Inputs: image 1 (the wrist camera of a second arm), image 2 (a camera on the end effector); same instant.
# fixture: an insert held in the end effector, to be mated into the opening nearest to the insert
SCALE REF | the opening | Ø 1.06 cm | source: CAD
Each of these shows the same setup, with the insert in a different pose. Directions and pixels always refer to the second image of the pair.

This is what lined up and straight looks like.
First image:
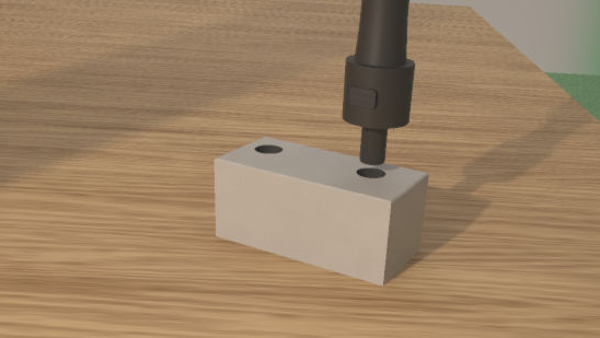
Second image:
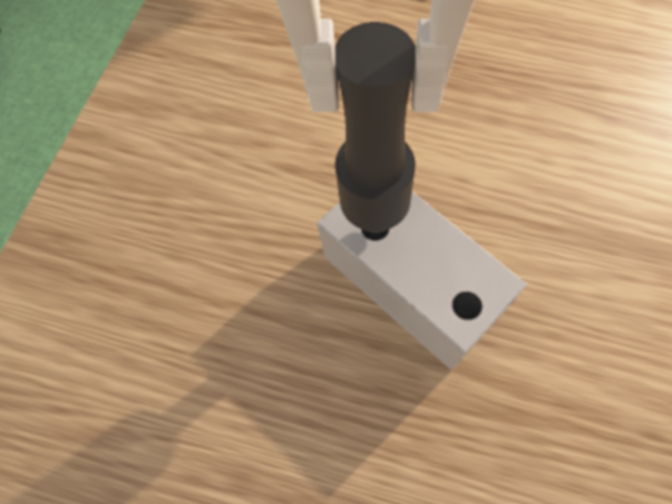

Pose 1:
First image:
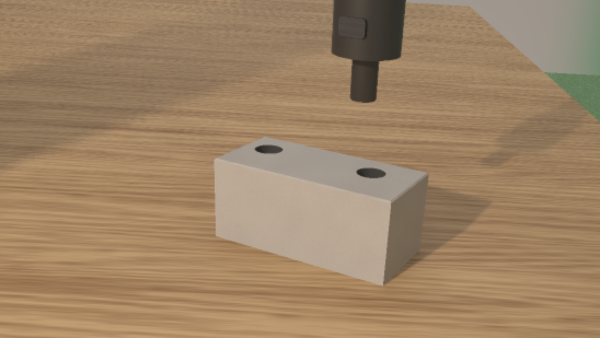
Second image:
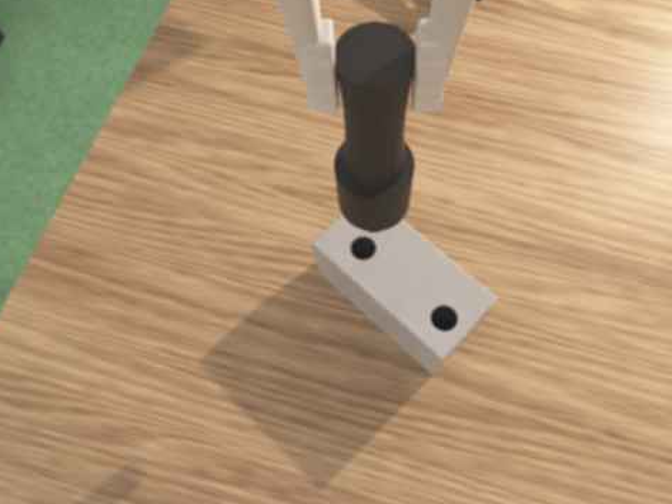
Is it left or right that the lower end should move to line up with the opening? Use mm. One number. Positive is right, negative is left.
-4.4
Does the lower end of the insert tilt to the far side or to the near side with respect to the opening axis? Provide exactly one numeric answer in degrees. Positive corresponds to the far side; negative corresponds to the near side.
0

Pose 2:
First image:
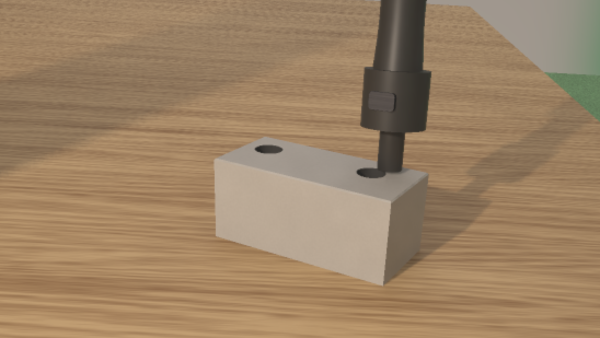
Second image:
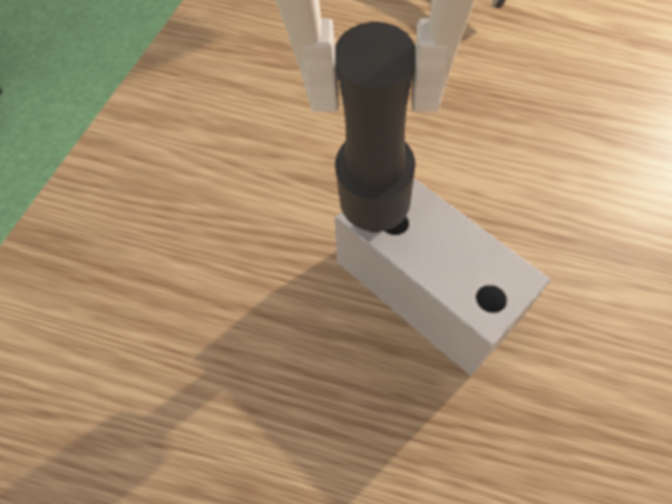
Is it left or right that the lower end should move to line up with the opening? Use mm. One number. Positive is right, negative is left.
7.0
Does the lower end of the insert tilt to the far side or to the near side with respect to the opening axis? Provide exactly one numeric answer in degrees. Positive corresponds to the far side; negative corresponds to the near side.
8

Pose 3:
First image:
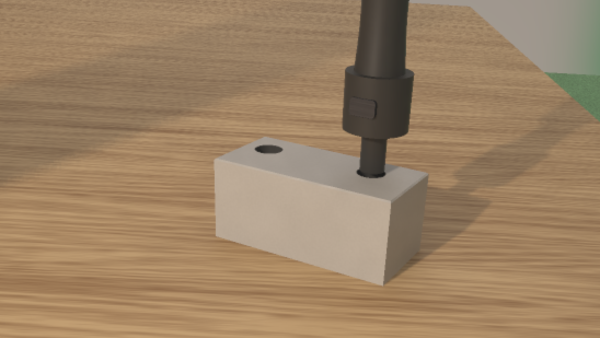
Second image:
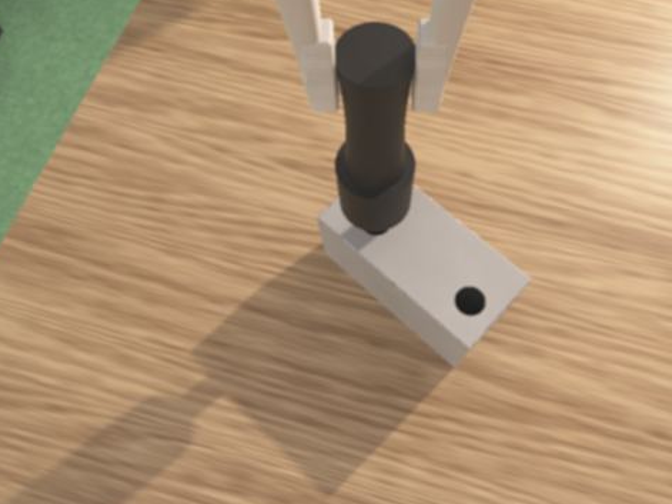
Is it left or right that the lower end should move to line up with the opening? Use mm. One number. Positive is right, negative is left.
0.4
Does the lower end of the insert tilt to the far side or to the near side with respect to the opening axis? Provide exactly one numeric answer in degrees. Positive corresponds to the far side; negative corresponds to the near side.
0

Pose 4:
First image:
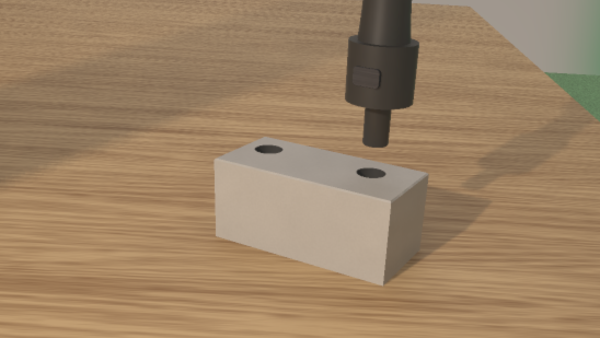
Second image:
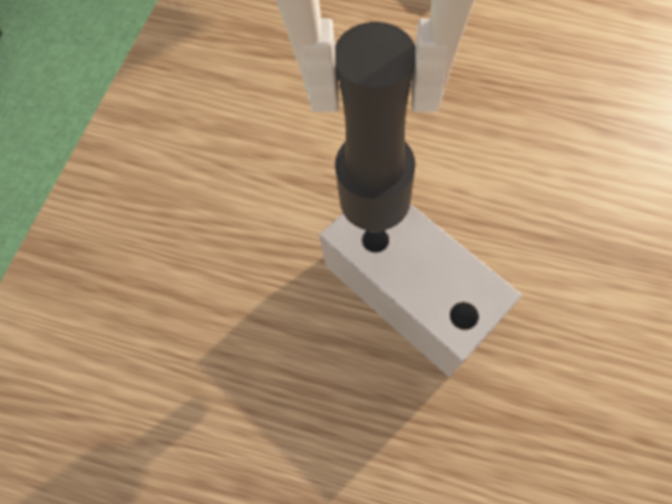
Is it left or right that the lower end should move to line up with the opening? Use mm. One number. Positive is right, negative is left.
0.1
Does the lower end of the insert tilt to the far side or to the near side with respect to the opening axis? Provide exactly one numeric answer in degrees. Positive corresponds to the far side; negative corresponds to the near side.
0

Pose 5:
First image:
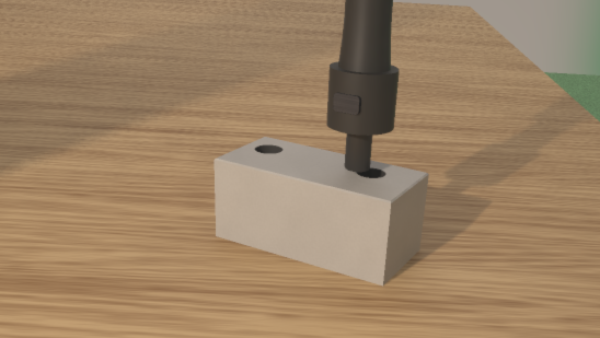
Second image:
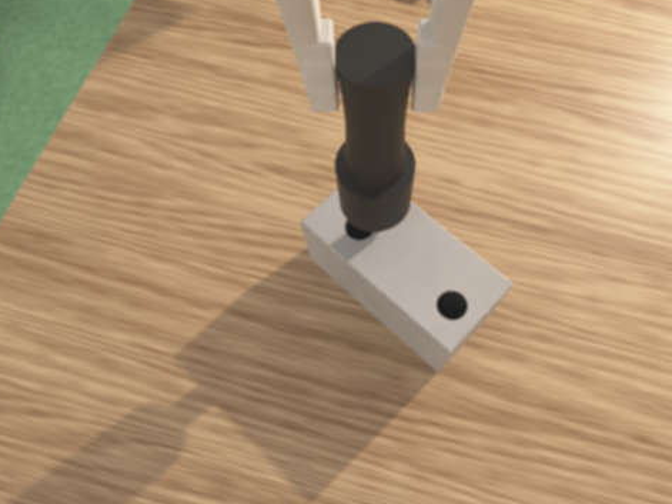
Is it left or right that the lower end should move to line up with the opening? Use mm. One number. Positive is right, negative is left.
-5.7
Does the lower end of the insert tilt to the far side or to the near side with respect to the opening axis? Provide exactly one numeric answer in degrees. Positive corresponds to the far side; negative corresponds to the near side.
1
